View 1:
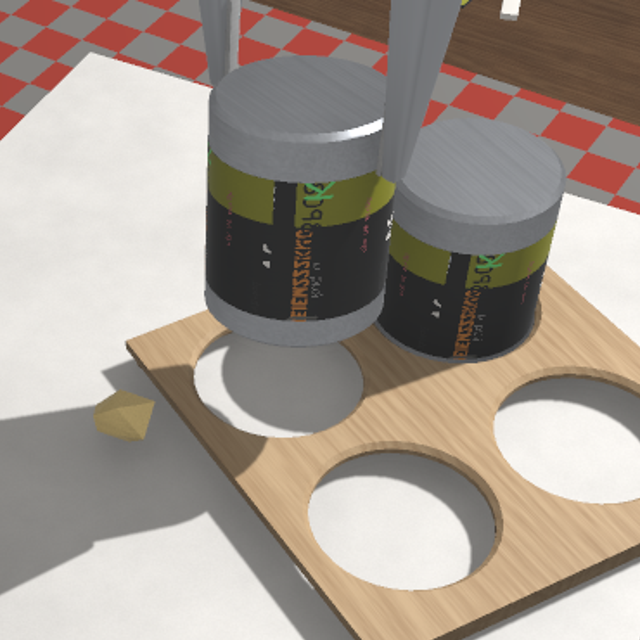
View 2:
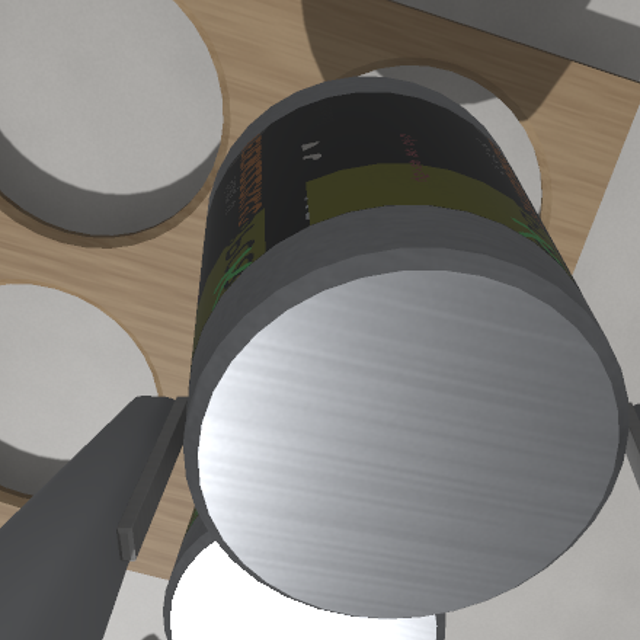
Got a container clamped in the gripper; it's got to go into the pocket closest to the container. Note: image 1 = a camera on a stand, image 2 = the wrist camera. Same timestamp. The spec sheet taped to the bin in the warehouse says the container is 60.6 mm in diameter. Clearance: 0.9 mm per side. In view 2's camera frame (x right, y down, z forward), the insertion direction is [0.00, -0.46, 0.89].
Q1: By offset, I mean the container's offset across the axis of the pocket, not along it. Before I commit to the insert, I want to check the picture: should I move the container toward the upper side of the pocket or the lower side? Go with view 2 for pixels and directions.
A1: Move it toward the lower side in the picture.

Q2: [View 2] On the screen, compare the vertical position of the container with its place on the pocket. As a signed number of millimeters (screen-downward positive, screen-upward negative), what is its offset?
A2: -7 mm

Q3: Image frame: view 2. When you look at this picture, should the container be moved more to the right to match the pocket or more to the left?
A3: right

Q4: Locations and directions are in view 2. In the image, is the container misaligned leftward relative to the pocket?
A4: Yes

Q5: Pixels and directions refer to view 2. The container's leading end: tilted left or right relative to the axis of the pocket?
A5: left

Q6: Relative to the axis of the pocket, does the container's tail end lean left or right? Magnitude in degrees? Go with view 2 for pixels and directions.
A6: right, 7°

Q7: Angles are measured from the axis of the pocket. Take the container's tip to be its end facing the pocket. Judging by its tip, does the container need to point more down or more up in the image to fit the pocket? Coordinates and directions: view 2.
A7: down

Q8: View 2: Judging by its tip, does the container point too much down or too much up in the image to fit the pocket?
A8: up
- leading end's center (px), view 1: (292, 301)
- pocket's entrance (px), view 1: (278, 372)
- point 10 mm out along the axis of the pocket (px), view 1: (280, 352)
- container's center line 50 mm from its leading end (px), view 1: (301, 171)
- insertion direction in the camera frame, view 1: [0.06, 0.69, 0.72]
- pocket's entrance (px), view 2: (410, 205)
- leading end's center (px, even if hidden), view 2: (364, 232)
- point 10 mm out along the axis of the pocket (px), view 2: (410, 217)
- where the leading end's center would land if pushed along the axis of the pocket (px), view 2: (372, 175)
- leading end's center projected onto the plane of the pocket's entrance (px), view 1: (284, 394)

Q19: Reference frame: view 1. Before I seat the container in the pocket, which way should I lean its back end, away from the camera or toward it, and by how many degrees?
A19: Toward the camera, by 9 degrees.
